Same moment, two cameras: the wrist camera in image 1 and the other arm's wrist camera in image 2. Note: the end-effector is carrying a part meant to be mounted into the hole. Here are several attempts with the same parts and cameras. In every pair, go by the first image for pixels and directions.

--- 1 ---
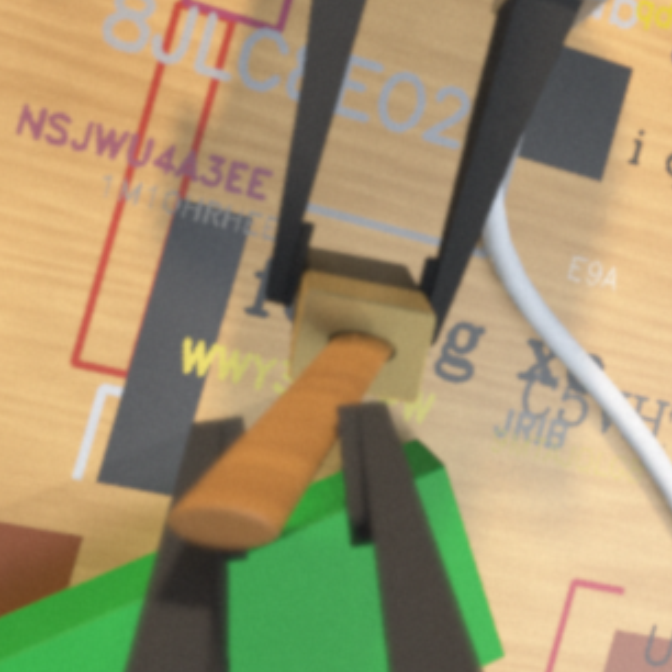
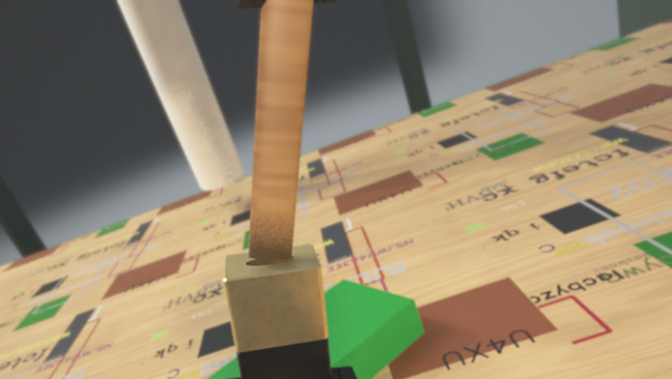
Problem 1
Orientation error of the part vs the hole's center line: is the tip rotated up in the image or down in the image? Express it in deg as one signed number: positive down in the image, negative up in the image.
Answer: 2
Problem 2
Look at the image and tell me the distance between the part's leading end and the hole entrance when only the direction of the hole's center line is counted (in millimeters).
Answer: 1.1 mm

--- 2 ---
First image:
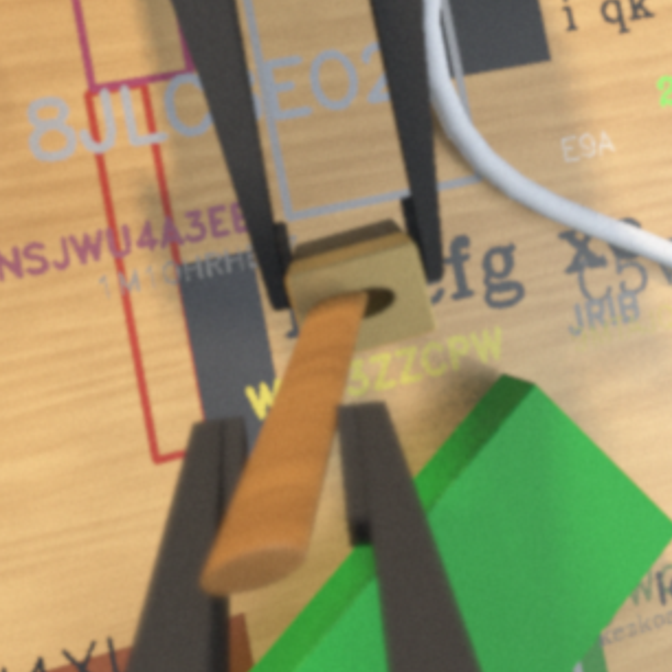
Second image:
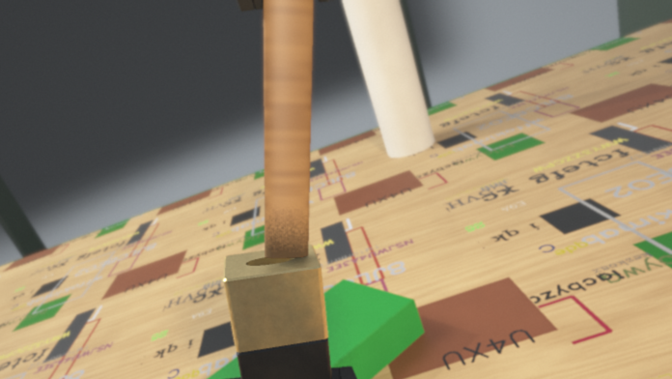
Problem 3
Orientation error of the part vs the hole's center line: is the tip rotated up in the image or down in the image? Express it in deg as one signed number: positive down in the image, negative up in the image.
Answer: -7
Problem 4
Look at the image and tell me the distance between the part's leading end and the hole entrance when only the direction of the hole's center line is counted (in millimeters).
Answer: 0.8 mm

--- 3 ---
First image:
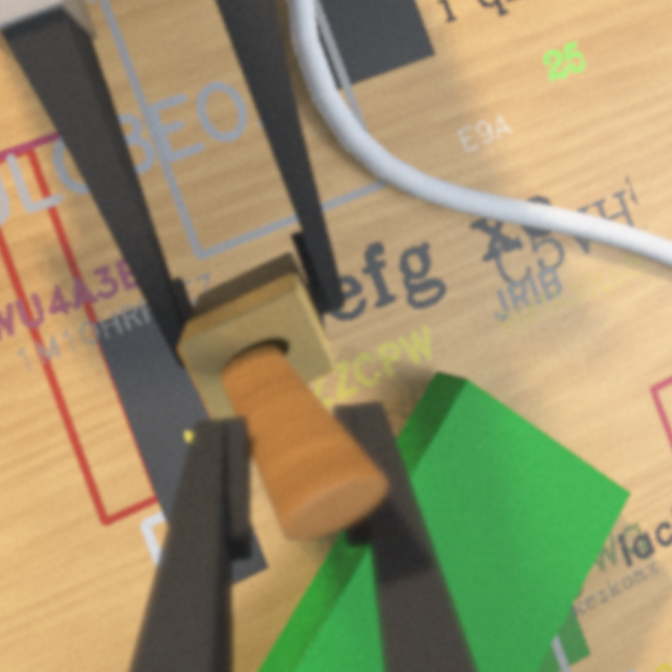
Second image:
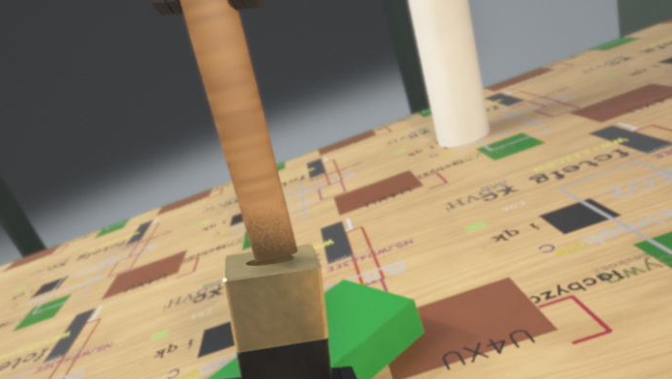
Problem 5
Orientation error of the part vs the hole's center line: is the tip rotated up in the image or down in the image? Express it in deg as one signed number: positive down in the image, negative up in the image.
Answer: 3
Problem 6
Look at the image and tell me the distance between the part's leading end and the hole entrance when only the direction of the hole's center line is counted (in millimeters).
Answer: 0.7 mm

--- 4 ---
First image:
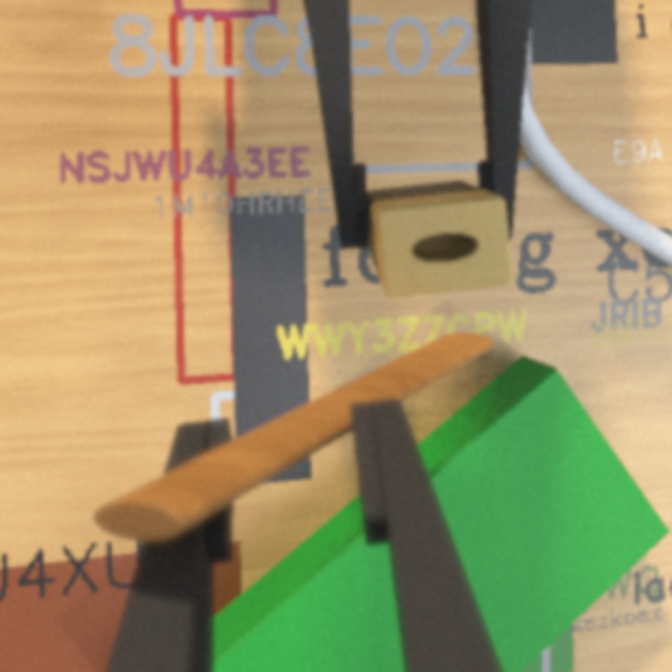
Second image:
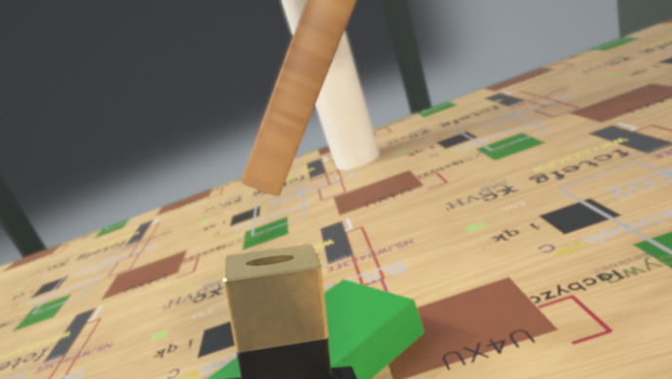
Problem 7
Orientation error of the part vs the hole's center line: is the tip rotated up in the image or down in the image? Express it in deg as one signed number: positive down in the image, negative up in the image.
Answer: -1
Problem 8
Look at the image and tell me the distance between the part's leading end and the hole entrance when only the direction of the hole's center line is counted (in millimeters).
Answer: 13.2 mm

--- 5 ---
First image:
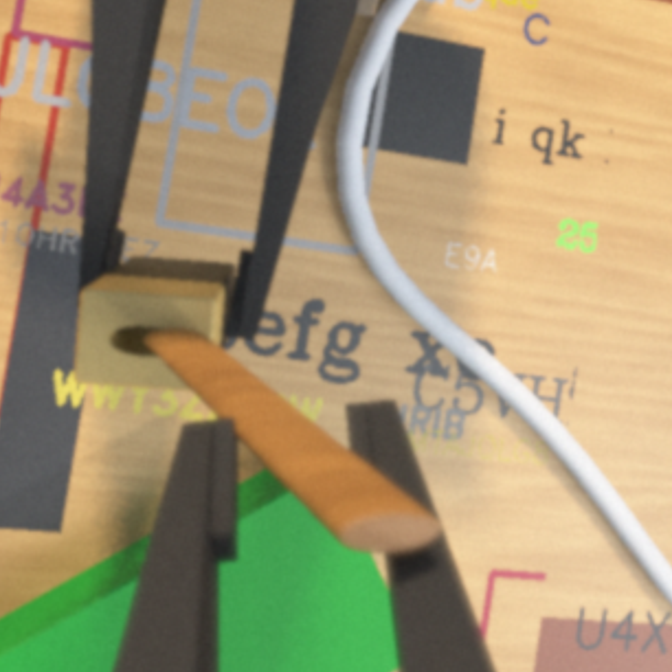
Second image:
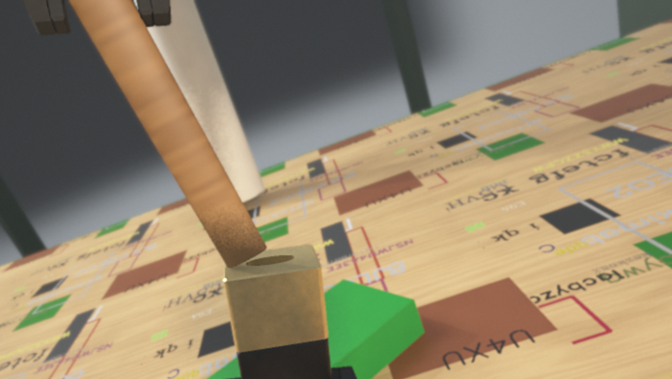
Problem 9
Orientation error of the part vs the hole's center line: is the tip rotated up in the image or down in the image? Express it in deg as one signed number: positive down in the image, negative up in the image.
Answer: -2
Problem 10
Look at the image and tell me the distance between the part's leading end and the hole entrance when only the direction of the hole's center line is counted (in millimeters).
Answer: 1.7 mm

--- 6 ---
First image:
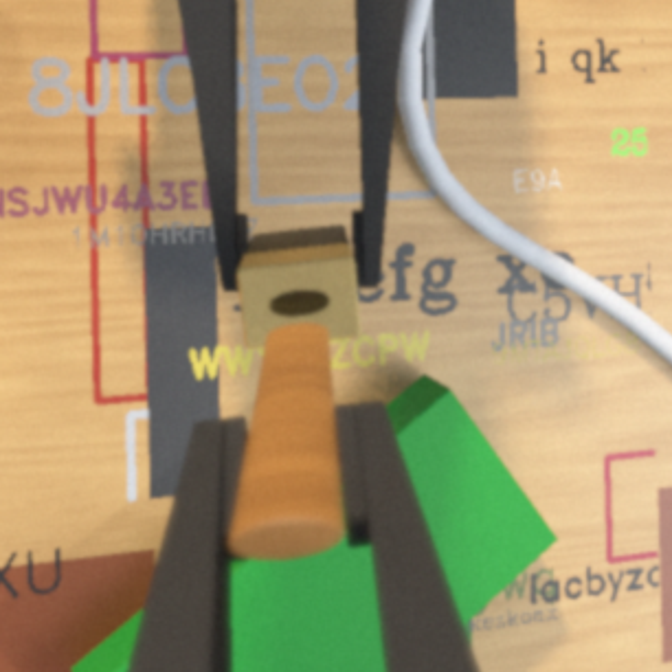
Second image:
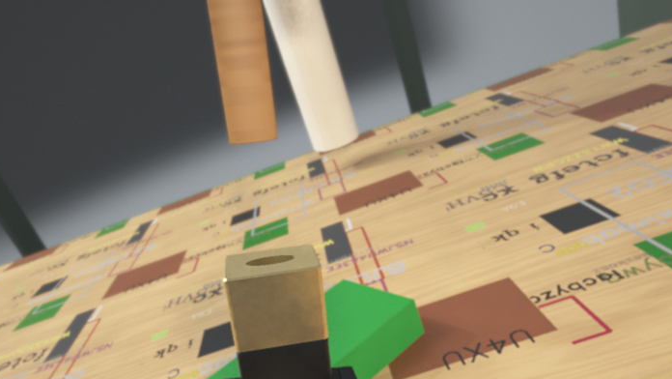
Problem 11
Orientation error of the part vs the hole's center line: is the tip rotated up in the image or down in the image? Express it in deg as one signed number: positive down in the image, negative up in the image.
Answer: 0
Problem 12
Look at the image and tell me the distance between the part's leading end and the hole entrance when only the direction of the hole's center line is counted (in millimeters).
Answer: 26.5 mm
